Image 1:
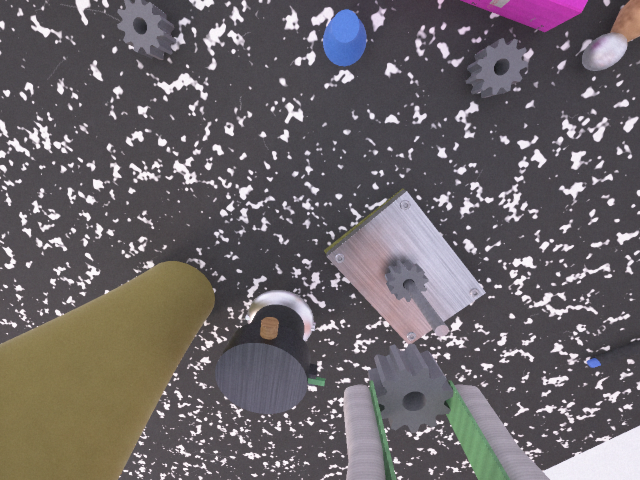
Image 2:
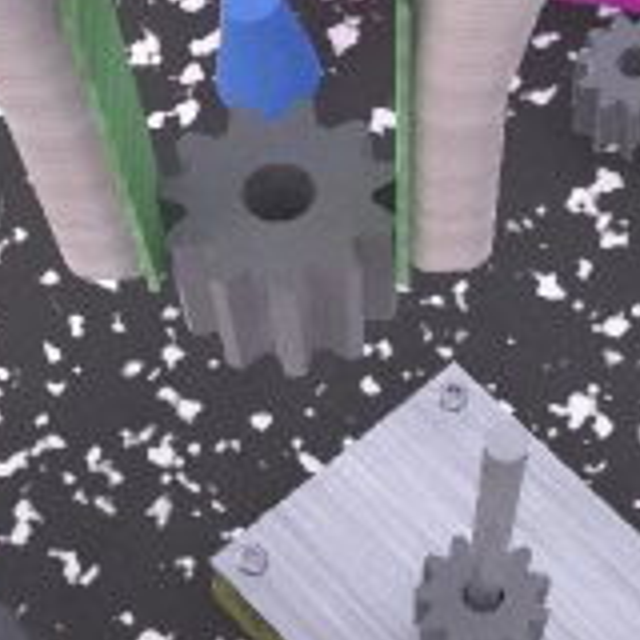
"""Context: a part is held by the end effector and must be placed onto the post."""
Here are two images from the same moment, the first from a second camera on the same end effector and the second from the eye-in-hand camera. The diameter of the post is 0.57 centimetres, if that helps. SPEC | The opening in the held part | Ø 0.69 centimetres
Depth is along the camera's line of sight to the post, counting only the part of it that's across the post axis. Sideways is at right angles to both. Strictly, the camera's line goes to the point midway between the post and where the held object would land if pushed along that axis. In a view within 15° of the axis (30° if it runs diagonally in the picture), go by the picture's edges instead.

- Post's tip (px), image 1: (441, 330)
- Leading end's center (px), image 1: (402, 373)
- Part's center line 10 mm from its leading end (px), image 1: (413, 398)
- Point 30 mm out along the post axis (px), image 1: (484, 390)
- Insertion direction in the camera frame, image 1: [0.00, -0.29, 0.96]
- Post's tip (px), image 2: (507, 440)
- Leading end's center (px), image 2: (289, 283)
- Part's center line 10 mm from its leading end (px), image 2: (279, 200)
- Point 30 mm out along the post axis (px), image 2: (535, 261)
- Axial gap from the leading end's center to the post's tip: 0.025 m
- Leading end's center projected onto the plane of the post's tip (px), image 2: (311, 430)
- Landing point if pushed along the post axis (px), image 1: (384, 326)
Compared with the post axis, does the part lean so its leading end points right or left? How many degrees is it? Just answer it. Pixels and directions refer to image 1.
Left, 2°
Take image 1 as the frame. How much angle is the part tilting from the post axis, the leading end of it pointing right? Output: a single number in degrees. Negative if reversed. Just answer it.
-2
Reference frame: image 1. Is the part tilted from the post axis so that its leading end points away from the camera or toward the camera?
Away
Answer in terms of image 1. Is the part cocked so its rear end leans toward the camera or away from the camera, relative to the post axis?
Toward
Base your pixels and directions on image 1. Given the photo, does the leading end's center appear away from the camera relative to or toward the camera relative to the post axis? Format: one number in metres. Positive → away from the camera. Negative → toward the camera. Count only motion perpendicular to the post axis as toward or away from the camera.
-0.014
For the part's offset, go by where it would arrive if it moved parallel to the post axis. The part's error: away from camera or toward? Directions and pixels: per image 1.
Toward the camera.
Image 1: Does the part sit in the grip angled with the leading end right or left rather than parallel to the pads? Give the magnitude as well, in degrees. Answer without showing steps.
Left, 1°
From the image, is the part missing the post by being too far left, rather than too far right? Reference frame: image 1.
Yes
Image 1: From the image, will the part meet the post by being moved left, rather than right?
No
